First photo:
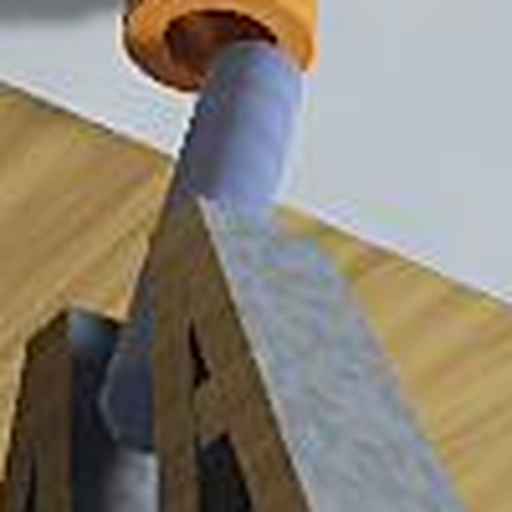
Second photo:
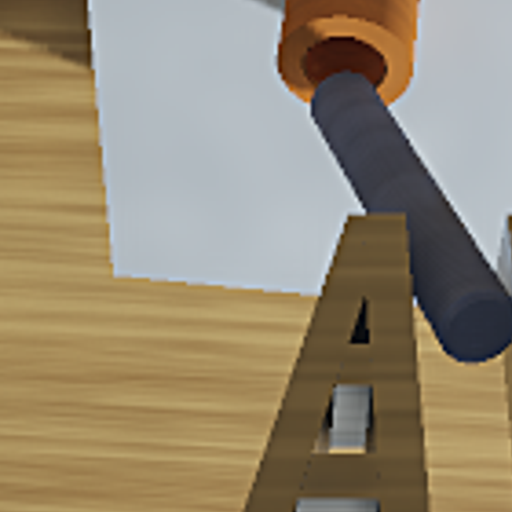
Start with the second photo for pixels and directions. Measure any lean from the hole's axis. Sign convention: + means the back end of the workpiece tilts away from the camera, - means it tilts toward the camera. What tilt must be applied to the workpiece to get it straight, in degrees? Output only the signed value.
+22

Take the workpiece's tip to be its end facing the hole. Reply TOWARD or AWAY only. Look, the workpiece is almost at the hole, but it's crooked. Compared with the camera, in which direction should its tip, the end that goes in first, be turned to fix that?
TOWARD

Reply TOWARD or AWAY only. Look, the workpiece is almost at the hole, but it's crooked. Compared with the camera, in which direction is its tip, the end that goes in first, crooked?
AWAY

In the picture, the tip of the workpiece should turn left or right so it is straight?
right

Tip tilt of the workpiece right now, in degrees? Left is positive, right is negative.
+18°

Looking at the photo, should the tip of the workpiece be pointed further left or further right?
It should be pointed further right.

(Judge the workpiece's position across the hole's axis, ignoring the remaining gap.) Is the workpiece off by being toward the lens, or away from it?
Away from the lens, 2.7 mm.

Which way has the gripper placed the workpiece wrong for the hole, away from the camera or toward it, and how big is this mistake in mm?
Away from the camera, 2.7 mm.
